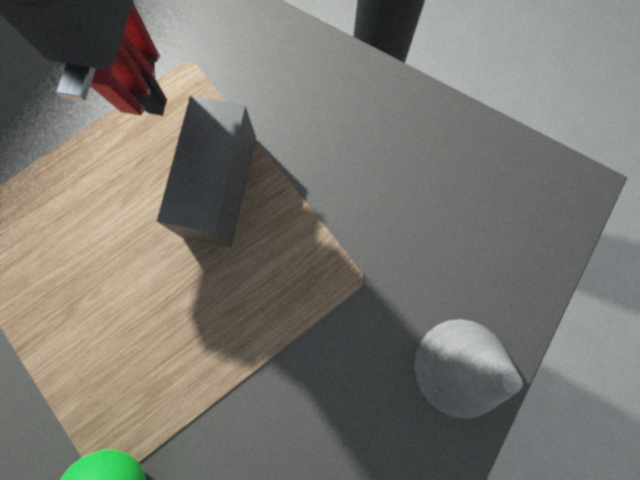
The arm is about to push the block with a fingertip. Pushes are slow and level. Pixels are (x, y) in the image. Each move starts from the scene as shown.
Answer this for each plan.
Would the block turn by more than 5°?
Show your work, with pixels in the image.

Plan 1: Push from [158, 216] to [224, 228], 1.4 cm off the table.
Center of mass: [211, 175]
Looking along the push, its line passes 4.1 cm right of the center of mass.
Pushing on the right turns it counterclockwise.
Answer: Yes

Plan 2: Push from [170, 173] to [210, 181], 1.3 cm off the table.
Center of mass: [211, 175]
The line of the push goes through the center of mass.
That leaves almost no lever to turn it.
Answer: No

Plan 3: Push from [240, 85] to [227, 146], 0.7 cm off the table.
Center of mass: [211, 175]
Looking along the push, its line passes 0.1 cm left of the center of mass.
That leaves almost no lever to turn it.
Answer: No

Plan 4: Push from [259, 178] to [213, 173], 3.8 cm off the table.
Center of mass: [211, 175]
The line of the push goes through the center of mass.
That leaves almost no lever to turn it.
Answer: No

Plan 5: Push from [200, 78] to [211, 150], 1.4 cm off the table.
Center of mass: [211, 175]
The line of the push goes through the center of mass.
That leaves almost no lever to turn it.
Answer: No

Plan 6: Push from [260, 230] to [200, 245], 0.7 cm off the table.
Center of mass: [211, 175]
Looking along the push, its line passes 5.2 cm left of the center of mass.
Pushing on the left turns it clockwise.
Answer: Yes
